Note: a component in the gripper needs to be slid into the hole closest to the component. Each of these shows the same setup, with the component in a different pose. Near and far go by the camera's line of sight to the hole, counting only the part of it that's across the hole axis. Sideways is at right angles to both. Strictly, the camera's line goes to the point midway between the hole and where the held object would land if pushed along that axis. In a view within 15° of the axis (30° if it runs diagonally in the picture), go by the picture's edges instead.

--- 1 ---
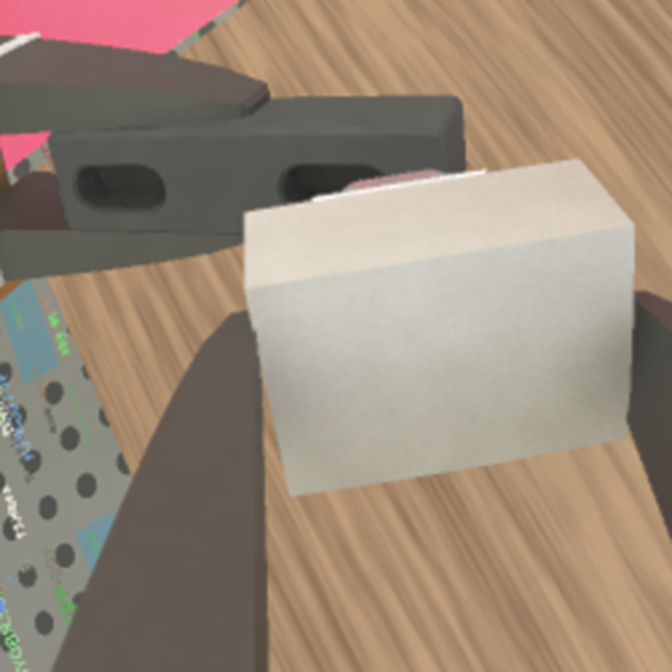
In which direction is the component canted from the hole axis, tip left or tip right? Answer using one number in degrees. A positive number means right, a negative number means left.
-21

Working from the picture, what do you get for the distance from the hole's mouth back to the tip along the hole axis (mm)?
15.7 mm

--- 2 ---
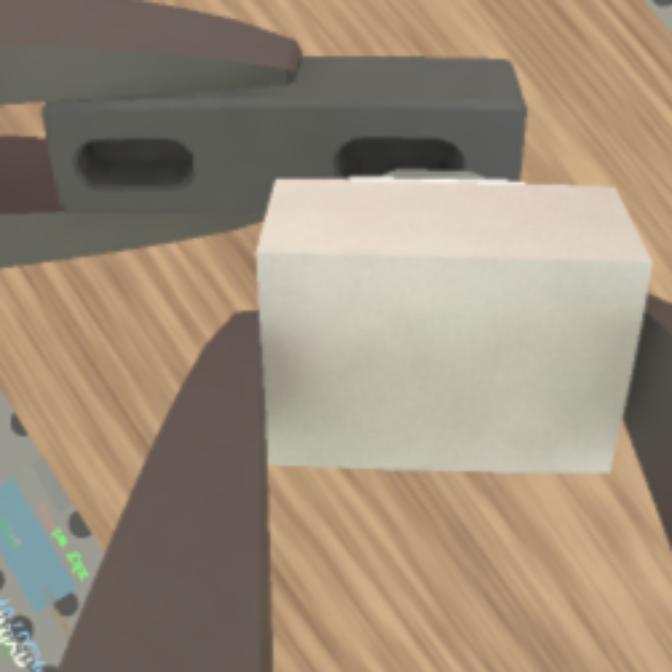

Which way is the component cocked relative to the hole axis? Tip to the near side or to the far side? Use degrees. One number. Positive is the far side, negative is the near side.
7

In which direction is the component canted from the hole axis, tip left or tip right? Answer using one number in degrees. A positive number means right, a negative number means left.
0

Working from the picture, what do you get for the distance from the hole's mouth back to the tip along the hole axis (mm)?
7.3 mm

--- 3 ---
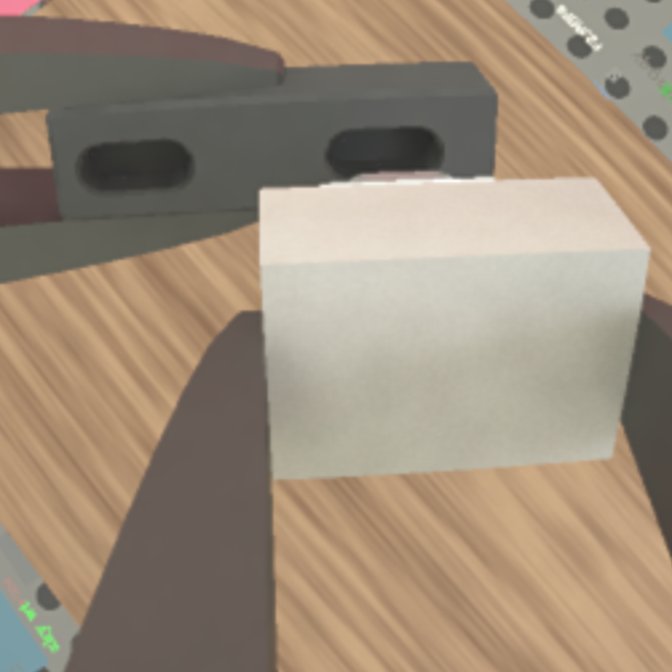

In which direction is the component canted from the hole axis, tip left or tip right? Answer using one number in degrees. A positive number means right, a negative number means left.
0

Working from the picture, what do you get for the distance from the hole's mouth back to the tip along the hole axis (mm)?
24.6 mm
